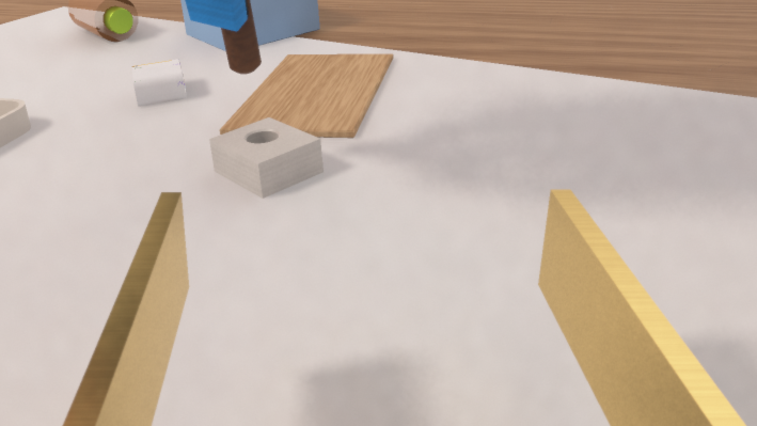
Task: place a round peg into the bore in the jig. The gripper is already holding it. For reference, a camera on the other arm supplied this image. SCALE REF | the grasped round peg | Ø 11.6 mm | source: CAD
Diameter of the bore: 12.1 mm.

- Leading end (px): [246, 68]
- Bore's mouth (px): [262, 135]
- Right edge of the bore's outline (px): [278, 133]
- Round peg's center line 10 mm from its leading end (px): [241, 44]
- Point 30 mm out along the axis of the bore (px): [252, 58]
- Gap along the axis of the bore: 26 mm
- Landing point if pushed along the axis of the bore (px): [255, 135]
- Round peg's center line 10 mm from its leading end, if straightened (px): [242, 41]

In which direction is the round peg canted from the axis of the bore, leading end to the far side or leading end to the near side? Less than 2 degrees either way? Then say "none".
Far side

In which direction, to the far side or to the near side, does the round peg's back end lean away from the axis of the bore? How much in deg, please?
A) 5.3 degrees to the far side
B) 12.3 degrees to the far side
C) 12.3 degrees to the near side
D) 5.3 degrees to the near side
C

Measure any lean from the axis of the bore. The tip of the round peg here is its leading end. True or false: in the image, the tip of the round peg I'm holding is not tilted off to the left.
True

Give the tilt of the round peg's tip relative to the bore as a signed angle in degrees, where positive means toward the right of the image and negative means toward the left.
+3.4°
